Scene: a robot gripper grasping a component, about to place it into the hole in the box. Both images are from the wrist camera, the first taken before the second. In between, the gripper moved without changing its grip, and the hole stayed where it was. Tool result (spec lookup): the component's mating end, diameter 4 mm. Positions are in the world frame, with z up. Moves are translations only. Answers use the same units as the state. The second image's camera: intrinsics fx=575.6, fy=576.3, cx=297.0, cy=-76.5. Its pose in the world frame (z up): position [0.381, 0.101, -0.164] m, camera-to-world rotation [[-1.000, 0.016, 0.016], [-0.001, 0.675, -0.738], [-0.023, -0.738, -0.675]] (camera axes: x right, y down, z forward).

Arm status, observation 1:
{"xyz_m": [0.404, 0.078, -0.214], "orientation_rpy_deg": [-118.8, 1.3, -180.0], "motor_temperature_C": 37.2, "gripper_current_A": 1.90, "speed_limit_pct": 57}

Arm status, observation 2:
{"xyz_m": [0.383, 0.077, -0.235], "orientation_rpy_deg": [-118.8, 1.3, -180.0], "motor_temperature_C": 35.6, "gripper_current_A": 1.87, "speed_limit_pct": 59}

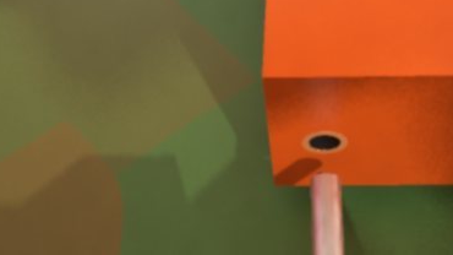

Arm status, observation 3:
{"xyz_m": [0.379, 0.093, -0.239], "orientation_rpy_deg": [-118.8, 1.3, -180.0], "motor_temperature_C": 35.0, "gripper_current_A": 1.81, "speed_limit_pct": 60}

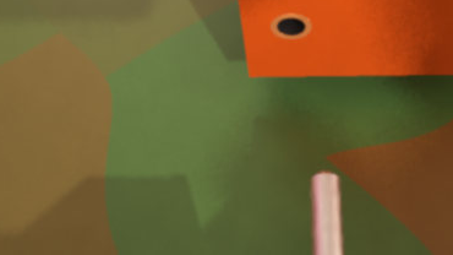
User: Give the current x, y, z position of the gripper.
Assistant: [0.379, 0.093, -0.239]
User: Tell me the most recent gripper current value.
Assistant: 1.81 A
